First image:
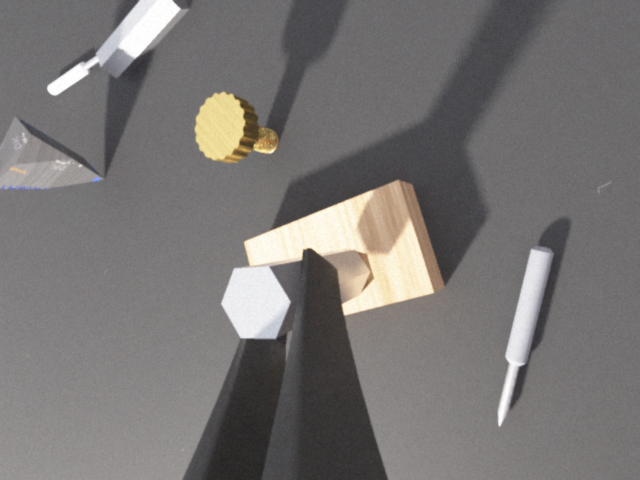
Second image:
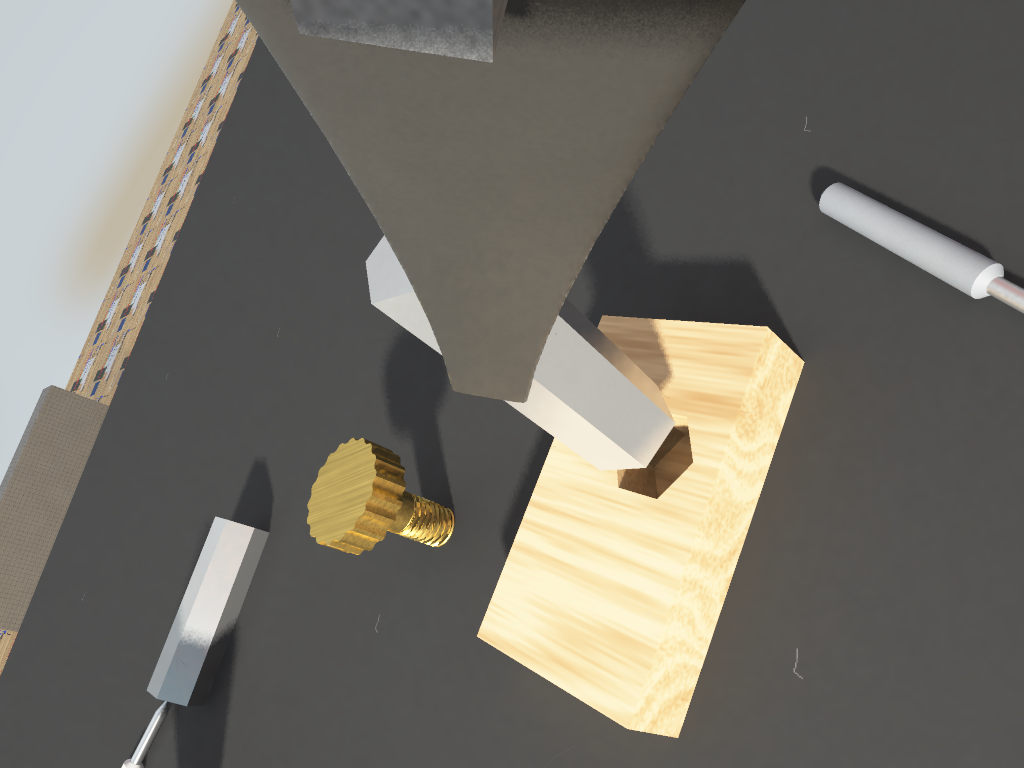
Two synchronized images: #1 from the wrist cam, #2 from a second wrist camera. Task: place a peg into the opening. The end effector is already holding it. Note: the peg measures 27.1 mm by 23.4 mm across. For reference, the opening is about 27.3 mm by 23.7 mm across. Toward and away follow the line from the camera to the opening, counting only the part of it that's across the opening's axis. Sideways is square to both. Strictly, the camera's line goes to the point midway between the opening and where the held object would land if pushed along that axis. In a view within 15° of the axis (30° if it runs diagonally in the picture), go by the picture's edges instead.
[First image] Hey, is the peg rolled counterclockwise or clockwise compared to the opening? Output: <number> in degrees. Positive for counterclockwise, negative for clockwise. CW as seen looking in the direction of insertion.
17
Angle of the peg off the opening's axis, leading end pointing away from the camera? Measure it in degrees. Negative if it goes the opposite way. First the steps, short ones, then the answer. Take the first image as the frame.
Leading end at x=345, y=272
50 mm back along its center line: x=300, y=287
If it were straight, that would be at x=290, y=283
The difference has a component of 8.9 px toward the camera
At about 2.05 px/mm, that's 8.9 / 2.05 = 4.3 mm
Its back end leans asin(4.3 / 50) = 5° that way, so its leading end points away from the camera
Answer: 5
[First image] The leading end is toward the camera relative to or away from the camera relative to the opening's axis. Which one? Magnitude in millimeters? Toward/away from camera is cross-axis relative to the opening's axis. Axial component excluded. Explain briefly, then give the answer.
The first image: leading end at x=345, y=272, opening at x=351, y=272
The second image: leading end at x=628, y=427, opening at x=652, y=452
Let g be the gap along the axis, d the offset away from the first image's camera, and s the offset downward in the first image
s ≈ -0.1 mm
In the first image it looks 3.3 mm out along the axis: 0.44 g + 0.9 d = 3.3
In the second image it looks 8.4 mm out along the axis: 0.63 g - 0.11 d - 0.77 s = 8.4
Solving: g = 12.8 mm, d = -2.6 mm
Answer: toward, 2.6 mm
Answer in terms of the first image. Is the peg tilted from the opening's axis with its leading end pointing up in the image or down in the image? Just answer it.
up
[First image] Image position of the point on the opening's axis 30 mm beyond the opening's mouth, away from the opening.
x=324, y=277
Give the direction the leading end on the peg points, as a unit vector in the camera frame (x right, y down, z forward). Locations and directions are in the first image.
[0.41, -0.05, 0.91]
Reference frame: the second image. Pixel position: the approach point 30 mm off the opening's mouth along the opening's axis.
x=585, y=412
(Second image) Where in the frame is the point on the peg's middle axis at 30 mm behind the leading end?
x=565, y=374
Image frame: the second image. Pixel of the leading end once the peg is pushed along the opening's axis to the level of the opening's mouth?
x=655, y=444
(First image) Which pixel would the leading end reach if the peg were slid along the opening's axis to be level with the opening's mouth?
x=355, y=270
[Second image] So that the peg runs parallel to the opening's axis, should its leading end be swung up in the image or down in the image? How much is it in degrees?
up, 5°
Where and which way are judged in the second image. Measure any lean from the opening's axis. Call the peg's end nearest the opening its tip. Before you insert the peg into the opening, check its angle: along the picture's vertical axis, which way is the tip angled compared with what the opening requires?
Down
